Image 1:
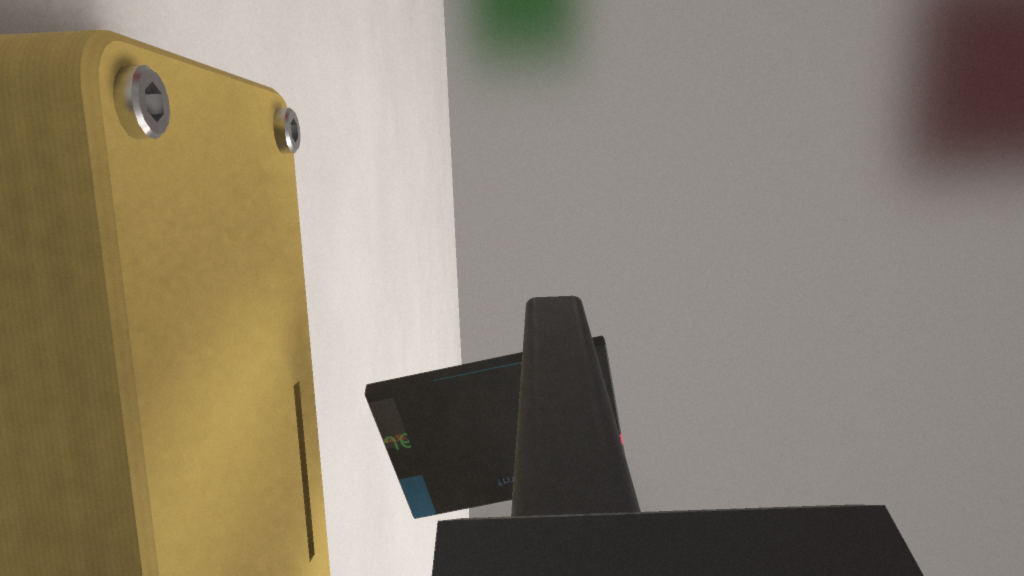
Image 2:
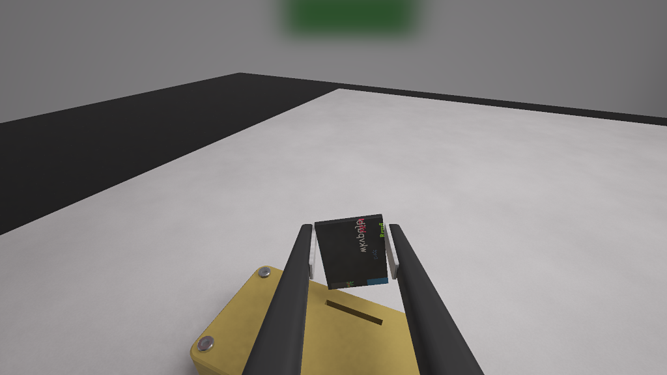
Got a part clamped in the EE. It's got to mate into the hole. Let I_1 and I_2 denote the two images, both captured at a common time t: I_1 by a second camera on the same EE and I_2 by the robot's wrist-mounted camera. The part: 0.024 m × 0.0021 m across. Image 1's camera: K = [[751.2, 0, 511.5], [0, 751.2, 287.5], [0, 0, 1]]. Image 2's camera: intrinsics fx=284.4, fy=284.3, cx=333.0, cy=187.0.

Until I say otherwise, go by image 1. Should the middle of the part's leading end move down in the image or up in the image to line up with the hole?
Down

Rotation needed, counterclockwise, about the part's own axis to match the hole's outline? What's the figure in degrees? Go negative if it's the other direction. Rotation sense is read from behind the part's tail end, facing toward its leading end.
-23

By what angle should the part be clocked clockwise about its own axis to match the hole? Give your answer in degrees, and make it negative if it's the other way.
23

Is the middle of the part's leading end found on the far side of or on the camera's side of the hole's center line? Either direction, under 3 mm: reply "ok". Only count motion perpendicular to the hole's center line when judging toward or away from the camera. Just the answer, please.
Far side

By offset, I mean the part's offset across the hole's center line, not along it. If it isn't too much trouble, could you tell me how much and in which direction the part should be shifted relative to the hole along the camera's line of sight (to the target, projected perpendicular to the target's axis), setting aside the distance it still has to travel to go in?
4.7 mm toward the camera

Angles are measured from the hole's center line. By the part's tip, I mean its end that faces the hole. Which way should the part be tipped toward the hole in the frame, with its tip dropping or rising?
rising

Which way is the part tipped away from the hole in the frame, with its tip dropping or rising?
dropping

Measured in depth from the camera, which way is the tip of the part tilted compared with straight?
Away from the camera
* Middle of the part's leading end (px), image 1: [390, 455]
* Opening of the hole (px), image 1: [304, 472]
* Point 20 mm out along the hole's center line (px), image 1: [454, 466]
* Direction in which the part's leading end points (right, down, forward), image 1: [-0.98, 0.21, 0.05]
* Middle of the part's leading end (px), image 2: [358, 285]
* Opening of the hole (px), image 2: [352, 312]
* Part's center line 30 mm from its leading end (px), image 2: [348, 223]
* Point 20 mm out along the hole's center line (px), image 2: [354, 278]
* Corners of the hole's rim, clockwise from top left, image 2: [326, 299], [383, 320], [381, 325], [324, 304]
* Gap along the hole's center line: 10.6 mm
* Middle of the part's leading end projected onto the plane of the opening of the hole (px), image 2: [356, 302]
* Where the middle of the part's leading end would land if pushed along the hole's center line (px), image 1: [315, 458]

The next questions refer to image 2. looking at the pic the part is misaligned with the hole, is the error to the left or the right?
to the right
